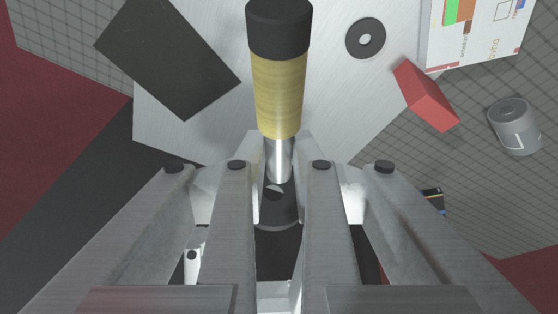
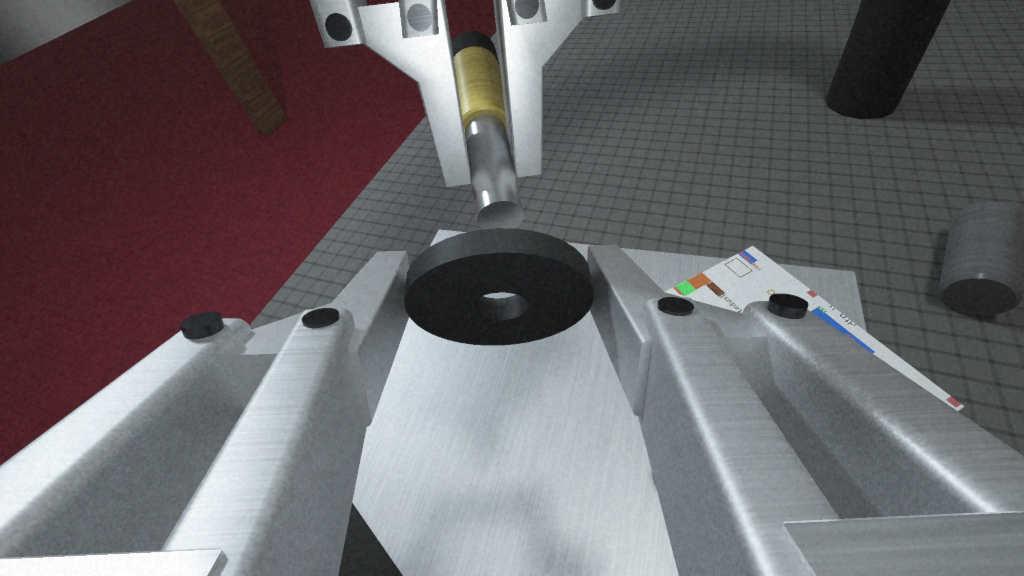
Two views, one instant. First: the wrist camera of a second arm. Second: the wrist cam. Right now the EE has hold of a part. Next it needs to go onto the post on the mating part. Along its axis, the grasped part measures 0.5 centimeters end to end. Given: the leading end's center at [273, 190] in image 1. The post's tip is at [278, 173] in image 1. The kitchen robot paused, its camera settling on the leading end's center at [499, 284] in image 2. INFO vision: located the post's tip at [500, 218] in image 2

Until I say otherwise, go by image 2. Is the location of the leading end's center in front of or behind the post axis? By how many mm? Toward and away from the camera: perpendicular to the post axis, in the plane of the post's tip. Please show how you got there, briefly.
Image 2: leading end at [499, 284], post at [500, 218]
Image 1: leading end at [273, 190], post at [278, 173]
Let g be the gap along the axis, d the offset away from image 2's camera, and s the offset to the right in image 2
s ≈ -2.6 mm
In image 2 it looks 12.7 mm out along the axis: 0.74 g + 0.67 d + 0.01 s = 12.7
In image 1 it looks 8.1 mm out along the axis: 0.54 g - 0.84 d + 0.03 s = 8.1
Solving: g = 16.4 mm, d = 0.8 mm
=> 0.8 mm behind

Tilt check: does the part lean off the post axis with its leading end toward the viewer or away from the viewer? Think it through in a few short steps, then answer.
If it were straight, the part would be seen about 56° from end-on
It's seen about 58° from end-on
Its back end leans 58 - 56 = 2° away from the viewer, so its leading end points toward the viewer
=> Toward

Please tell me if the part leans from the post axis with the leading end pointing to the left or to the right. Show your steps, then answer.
Leading end at [499, 284]
10 mm back along its center line: [501, 329]
If it were straight, that would be at [505, 328]
The difference has a component of 5.1 px to the left
At about 5.37 px/mm, that's 5.1 / 5.37 = 0.9 mm
Its back end leans asin(0.9 / 10) = 5° that way, so its leading end points to the right
=> Right

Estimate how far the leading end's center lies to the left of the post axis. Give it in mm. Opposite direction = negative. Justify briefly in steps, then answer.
Leading end at [499, 284], post at [500, 218]
Gap along the axis ≈ 16.5 mm
Pushed straight on, it lands at [489, 222]
Its miss has a component of 11.8 px to the left
Scale that way ≈ 4.6 px/mm
Offset = 11.8 / 4.6 = 2.6 mm
=> 2.6
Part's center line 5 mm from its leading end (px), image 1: [272, 194]
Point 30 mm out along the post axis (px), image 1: [278, 204]
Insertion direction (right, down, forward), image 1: [0.00, -0.59, -0.81]
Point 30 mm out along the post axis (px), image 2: [522, 340]
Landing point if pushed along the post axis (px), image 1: [273, 171]
